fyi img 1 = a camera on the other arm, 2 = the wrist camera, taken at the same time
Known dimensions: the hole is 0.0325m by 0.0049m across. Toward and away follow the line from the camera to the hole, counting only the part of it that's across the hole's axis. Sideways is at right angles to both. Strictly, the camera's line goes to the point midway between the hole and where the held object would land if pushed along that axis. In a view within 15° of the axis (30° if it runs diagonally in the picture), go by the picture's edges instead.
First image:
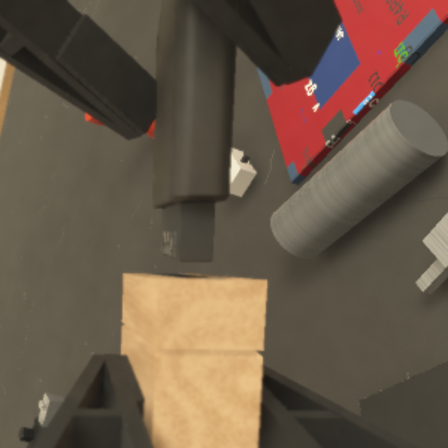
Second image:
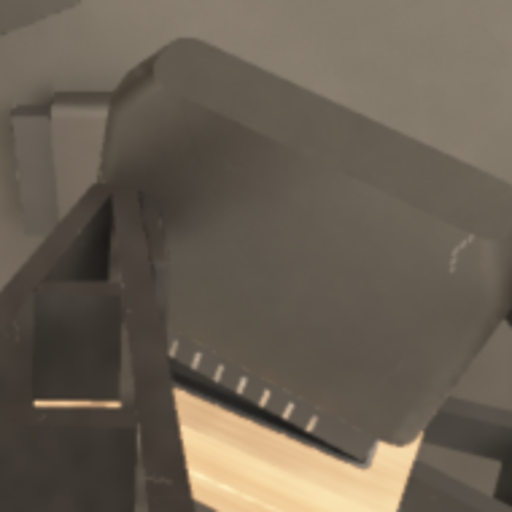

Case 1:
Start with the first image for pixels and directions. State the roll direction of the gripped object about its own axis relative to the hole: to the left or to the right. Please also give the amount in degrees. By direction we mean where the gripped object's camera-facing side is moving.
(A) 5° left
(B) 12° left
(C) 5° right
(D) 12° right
A
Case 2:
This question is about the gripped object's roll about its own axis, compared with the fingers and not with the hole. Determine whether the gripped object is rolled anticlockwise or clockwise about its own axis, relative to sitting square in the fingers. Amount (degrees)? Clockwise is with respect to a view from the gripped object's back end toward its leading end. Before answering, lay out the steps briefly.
Across its leading end, its midline runs from [168, 257] to [197, 257]
Square in the fingers, that would run from [171, 257] to [194, 257]
So it's rolled about 30° clockwise
Answer: clockwise, 30°
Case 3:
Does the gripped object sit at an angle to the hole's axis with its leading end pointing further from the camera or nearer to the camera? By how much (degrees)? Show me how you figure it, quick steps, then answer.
Leading end at [182, 257]
30 mm back along its center line: [190, 56]
If it were straight, that would be at [191, 59]
The difference has a component of 2.6 px nearer to the camera
At about 1.87 px/mm, that's 2.6 / 1.87 = 1.4 mm
Its back end leans asin(1.4 / 30) = 3° that way, so its leading end points further from the camera
Answer: further, 3°
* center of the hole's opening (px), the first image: [181, 276]
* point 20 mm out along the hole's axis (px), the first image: [187, 146]
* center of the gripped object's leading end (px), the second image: [235, 373]
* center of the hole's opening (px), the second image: [230, 386]
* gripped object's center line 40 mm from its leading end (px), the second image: [323, 153]
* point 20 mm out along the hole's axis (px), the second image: [260, 288]
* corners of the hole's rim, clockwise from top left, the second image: [108, 313], [377, 428], [364, 465], [90, 345]
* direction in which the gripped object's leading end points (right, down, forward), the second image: [-0.04, 0.58, 0.81]
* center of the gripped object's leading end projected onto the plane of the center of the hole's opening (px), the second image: [231, 386]
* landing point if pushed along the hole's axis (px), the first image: [182, 276]
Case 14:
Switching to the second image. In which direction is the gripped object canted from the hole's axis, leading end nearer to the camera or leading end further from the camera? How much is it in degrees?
further, 1°
